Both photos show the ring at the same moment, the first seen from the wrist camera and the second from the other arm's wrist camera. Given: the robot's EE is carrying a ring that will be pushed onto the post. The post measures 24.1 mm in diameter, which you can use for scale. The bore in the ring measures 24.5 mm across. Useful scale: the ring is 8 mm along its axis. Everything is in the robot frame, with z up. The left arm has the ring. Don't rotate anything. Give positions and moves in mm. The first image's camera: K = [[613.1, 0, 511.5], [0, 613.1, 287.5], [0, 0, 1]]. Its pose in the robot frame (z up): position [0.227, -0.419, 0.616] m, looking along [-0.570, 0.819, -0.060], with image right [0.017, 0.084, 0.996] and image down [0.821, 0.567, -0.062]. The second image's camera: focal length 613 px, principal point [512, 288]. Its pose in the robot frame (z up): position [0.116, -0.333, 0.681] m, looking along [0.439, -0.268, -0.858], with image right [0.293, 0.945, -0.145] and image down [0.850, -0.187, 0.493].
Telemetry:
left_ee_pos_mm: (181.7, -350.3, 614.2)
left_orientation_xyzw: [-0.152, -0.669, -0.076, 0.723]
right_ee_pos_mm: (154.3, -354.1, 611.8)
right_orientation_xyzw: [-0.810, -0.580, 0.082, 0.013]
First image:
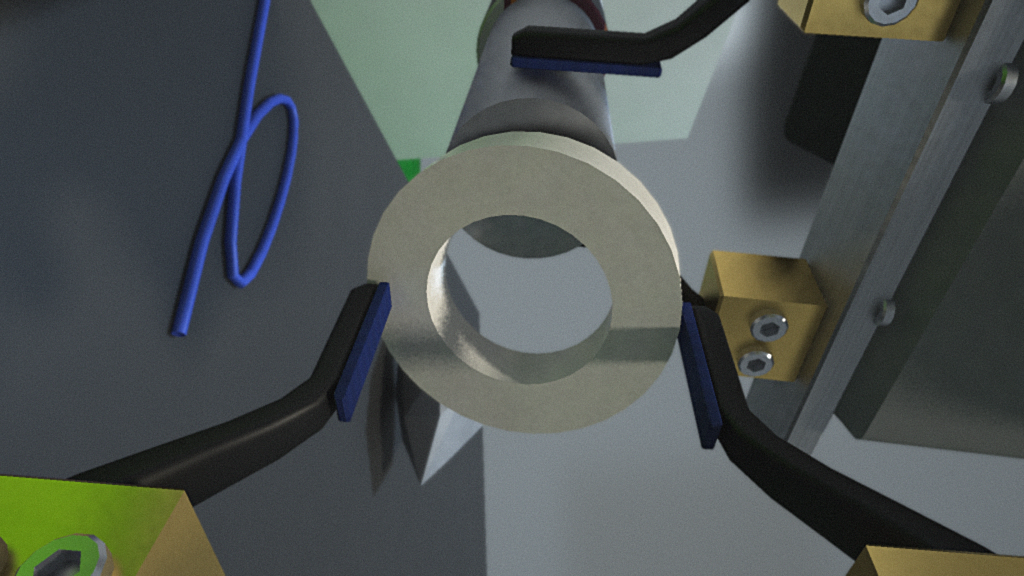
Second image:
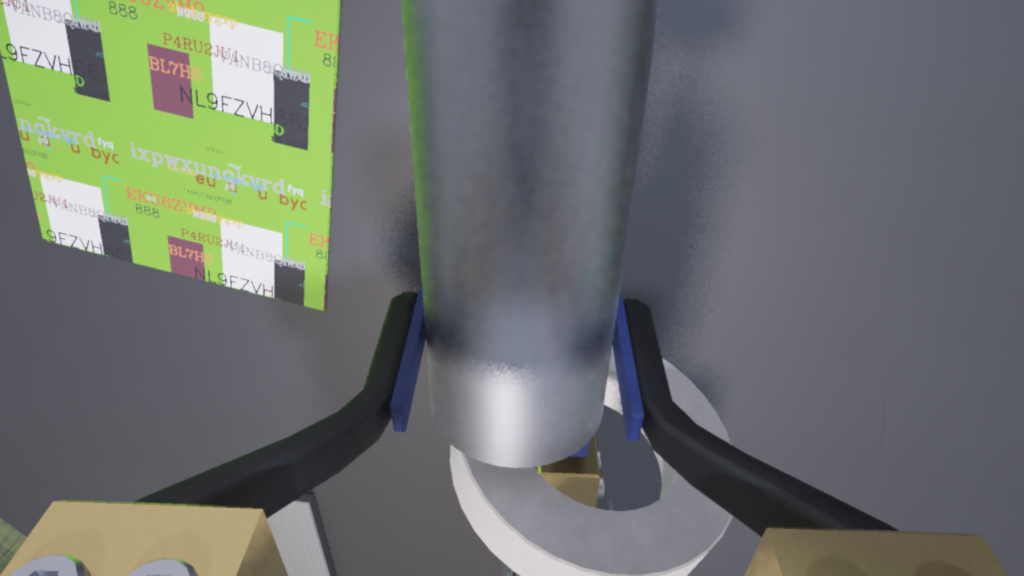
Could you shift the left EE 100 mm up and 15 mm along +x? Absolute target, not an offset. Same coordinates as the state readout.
(196.7, -350.3, 714.2)
